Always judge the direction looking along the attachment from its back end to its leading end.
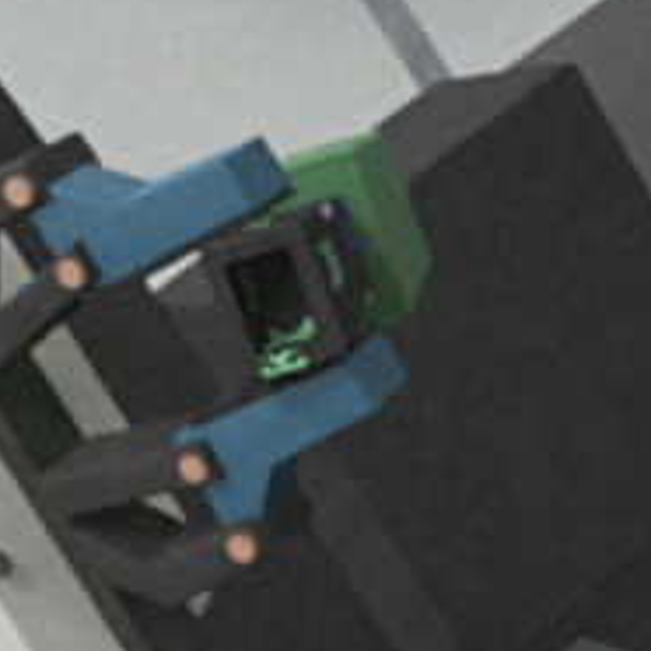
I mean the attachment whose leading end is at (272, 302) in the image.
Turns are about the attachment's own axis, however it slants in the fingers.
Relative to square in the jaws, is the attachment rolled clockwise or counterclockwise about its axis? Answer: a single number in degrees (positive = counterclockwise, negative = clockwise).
+11
